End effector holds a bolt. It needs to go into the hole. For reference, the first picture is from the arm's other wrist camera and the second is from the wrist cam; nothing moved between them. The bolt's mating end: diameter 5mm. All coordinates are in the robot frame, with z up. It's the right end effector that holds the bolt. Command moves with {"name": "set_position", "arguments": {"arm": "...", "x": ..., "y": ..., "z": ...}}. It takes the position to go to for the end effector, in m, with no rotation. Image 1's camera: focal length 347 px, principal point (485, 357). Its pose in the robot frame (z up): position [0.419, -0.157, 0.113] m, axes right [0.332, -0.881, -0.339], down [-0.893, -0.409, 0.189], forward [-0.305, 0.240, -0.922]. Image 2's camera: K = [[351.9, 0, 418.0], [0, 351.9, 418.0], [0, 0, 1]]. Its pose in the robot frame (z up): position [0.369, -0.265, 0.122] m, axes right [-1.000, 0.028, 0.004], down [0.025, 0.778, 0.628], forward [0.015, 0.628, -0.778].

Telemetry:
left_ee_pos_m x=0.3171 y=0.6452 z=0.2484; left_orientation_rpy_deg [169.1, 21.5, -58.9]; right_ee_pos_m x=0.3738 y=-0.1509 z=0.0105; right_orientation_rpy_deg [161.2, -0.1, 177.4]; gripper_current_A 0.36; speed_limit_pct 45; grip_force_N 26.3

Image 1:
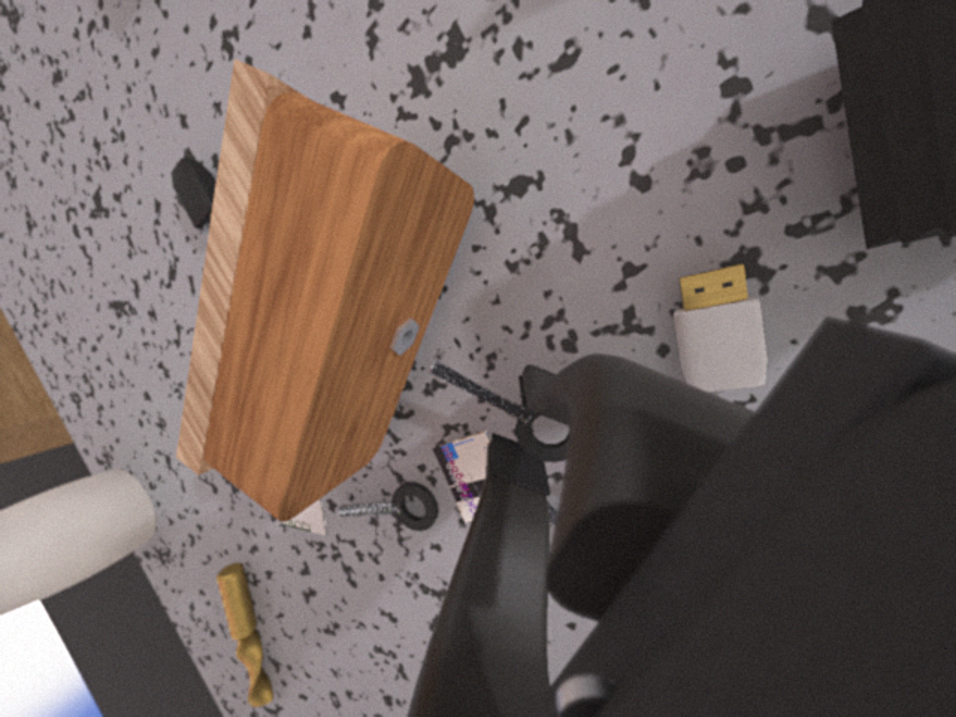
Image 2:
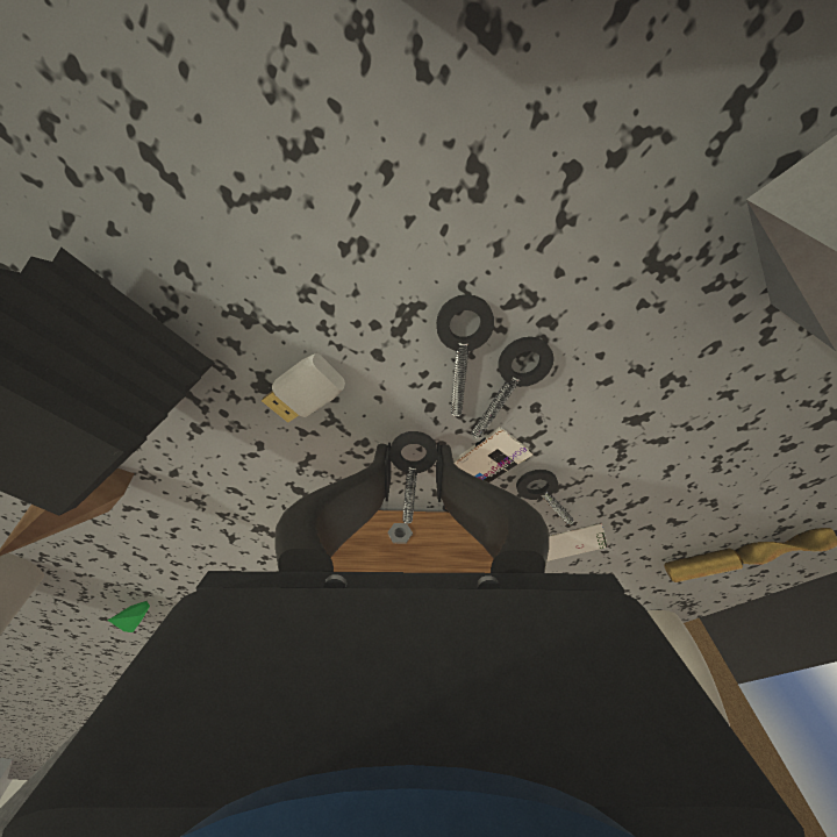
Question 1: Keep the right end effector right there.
{"name": "set_position", "arguments": {"arm": "right", "x": 0.3738, "y": -0.1509, "z": 0.0105}}

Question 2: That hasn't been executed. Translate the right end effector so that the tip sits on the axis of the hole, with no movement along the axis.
{"name": "set_position", "arguments": {"arm": "right", "x": 0.3772, "y": -0.1512, "z": 0.0094}}
